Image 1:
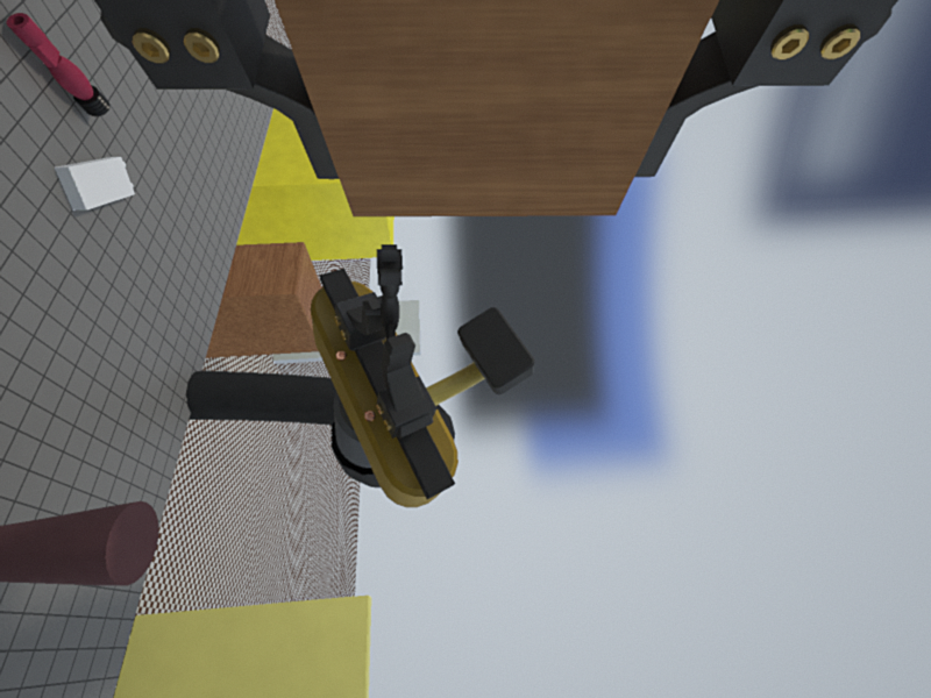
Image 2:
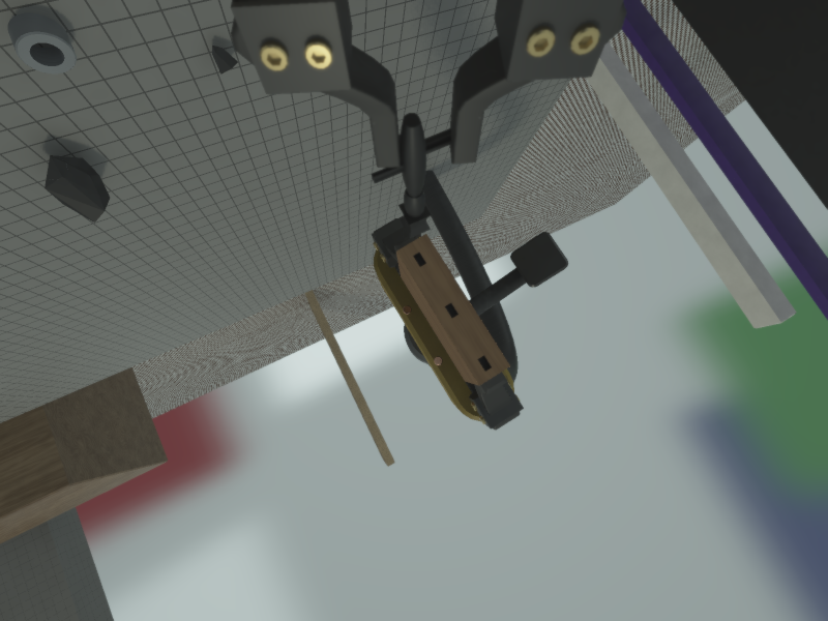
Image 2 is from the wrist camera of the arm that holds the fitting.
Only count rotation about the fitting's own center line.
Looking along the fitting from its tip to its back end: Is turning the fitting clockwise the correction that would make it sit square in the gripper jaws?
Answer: No
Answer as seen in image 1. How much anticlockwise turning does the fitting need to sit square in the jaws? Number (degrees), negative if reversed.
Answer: +23
